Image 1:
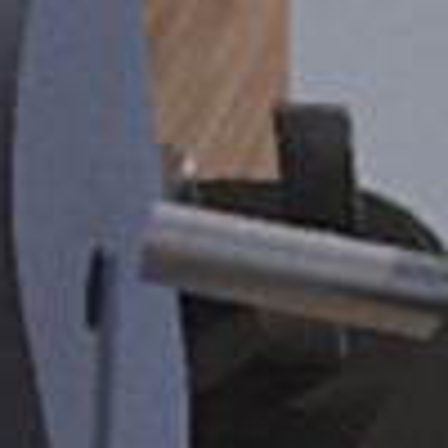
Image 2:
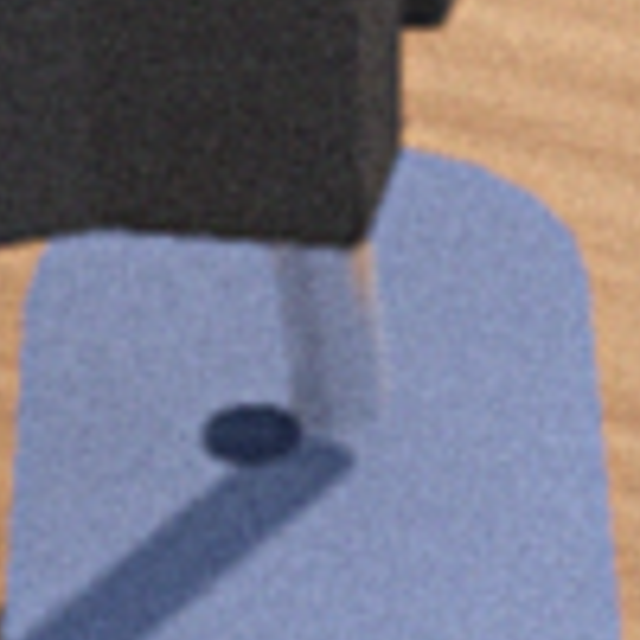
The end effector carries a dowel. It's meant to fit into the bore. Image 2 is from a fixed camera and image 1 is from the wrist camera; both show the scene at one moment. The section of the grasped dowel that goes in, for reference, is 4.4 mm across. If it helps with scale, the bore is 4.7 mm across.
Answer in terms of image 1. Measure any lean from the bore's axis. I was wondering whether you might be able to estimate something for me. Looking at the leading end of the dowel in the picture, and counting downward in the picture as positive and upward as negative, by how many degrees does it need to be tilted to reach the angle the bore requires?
+7.9°
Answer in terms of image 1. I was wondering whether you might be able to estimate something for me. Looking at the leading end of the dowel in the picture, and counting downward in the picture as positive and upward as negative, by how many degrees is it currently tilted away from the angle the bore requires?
-7.9°
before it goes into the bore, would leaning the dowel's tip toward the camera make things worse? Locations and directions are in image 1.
yes
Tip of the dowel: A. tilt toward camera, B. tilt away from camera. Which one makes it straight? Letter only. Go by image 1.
B
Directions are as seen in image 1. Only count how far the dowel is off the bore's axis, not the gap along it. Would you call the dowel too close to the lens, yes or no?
No
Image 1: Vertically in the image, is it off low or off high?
High
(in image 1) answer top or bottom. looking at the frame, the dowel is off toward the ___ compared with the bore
top
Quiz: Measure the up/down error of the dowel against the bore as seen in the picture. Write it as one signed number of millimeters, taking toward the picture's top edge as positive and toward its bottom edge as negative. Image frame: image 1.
+2.8 mm
